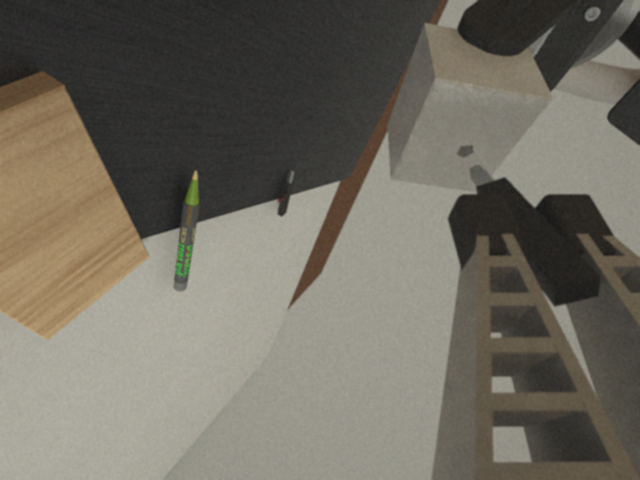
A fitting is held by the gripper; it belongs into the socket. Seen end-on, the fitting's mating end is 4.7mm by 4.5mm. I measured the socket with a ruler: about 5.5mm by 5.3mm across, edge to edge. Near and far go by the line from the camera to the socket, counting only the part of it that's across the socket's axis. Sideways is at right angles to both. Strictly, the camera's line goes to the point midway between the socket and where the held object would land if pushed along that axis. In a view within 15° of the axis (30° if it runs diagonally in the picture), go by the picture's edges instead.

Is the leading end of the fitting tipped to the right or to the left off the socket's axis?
left
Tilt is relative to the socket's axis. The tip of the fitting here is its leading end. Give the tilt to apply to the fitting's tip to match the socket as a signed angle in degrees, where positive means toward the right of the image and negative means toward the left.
+13°
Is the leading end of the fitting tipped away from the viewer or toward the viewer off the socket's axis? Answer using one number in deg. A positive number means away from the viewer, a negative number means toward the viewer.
15
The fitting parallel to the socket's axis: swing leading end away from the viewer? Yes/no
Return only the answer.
no
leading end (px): x=474, y=169
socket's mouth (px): x=465, y=151
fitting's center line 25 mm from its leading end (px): x=511, y=214
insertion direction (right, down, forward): [0.07, -0.83, 0.55]
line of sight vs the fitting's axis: 35 degrees
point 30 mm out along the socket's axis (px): x=483, y=227
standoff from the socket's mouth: 0.92 cm
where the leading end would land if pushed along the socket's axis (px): x=469, y=148
